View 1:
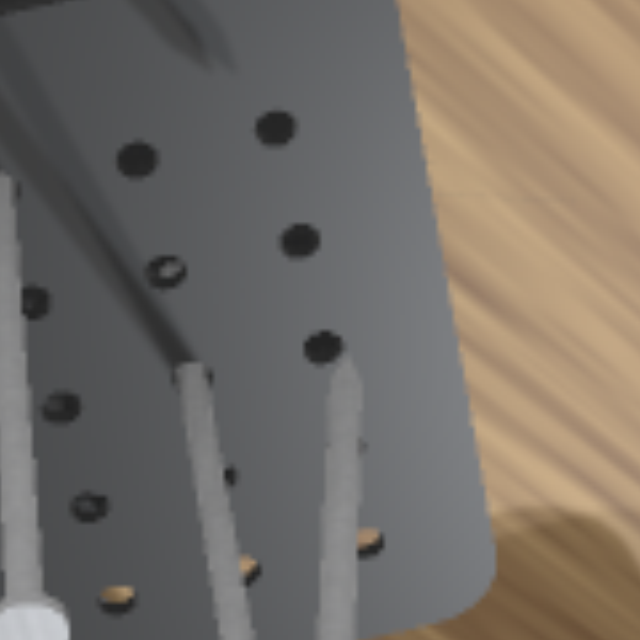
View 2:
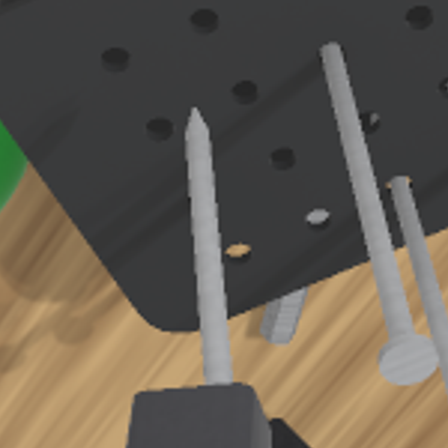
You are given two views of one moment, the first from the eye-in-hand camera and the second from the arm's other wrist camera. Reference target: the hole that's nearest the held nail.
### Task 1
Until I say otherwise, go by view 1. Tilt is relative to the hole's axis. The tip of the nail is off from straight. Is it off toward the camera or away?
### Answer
away
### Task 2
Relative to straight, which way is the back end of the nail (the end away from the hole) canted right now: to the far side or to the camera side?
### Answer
Camera side
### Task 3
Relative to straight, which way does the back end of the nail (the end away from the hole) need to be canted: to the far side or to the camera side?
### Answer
Far side
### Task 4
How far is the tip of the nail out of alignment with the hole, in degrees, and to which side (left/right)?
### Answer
10 degrees, right
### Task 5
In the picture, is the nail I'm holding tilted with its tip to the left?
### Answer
No
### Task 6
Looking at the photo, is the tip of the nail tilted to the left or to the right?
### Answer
To the right.
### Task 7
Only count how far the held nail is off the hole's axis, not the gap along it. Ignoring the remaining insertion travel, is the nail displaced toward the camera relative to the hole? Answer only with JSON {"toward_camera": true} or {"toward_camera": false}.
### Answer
{"toward_camera": true}
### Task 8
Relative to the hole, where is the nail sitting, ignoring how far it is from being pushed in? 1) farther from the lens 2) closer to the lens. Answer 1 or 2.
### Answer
2
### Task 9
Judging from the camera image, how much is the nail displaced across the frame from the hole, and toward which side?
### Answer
1.3 mm toward the right
